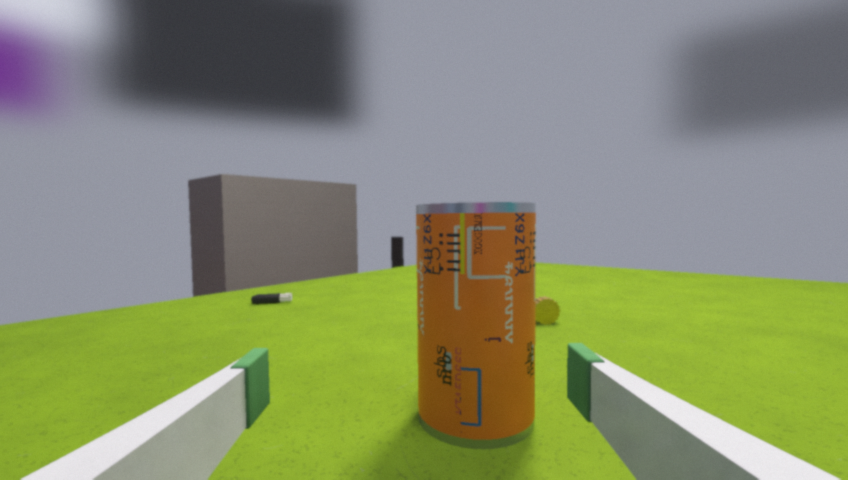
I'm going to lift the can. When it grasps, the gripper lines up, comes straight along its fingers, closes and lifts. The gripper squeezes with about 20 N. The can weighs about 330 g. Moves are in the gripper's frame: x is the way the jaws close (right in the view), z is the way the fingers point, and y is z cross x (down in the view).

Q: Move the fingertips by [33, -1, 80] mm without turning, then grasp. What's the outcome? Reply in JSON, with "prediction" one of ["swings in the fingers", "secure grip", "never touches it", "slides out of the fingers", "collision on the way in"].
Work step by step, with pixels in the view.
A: Open fingertips: [384, 314] and [571, 312]
Their height above the table: 62 mm
Way in: clear.
The fingers overlap it by 25 mm from their tips.
Width at the pads: 62 mm
Once gripped, the pads press on it about 15° from head-on.
Weight: about 330 g
Center of mass: [475, 312]
The pads can hold that.
Answer: {"prediction": "secure grip"}

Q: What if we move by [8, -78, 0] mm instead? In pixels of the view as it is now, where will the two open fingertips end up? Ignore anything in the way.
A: [287, 147] and [593, 145]

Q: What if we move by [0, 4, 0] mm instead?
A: [270, 387] and [566, 382]

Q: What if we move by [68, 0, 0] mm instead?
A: [467, 372] and [759, 367]

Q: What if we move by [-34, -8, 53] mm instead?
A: [238, 315] and [455, 312]

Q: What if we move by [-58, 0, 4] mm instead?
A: [106, 374] and [400, 369]

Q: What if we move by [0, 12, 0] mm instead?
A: [270, 408] and [566, 403]

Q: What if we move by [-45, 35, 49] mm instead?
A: [213, 409] and [432, 405]
